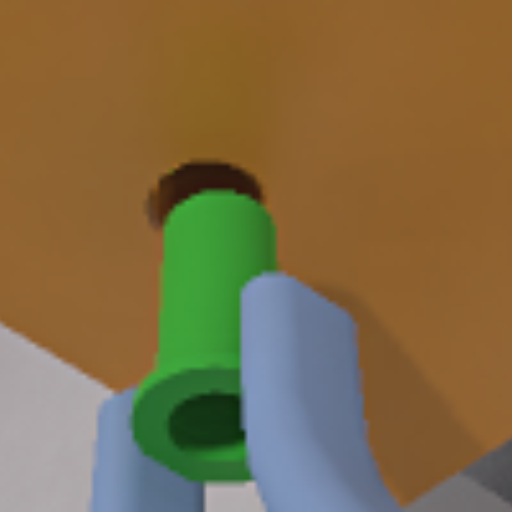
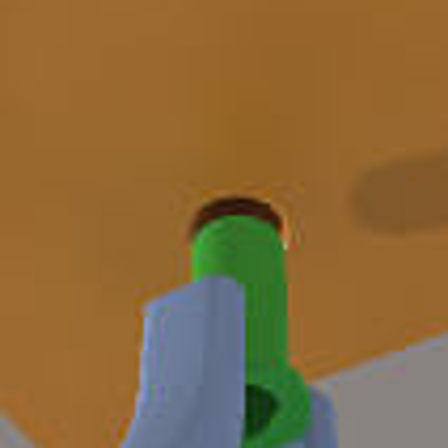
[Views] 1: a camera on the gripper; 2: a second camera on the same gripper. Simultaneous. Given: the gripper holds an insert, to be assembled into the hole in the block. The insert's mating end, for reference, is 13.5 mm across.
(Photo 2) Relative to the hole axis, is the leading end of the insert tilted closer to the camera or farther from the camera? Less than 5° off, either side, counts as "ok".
ok
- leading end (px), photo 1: (220, 234)
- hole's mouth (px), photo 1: (208, 209)
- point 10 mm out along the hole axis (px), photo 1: (207, 263)
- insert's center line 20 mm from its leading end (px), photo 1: (218, 354)
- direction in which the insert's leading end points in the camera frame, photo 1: [0.10, -0.62, 0.78]
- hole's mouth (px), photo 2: (239, 235)
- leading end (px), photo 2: (238, 250)
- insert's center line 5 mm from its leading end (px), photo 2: (238, 274)
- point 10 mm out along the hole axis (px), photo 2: (238, 280)
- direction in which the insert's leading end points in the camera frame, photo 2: [0.09, -0.62, 0.78]
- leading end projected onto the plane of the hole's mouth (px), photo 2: (238, 227)
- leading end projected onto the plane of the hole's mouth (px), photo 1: (220, 205)
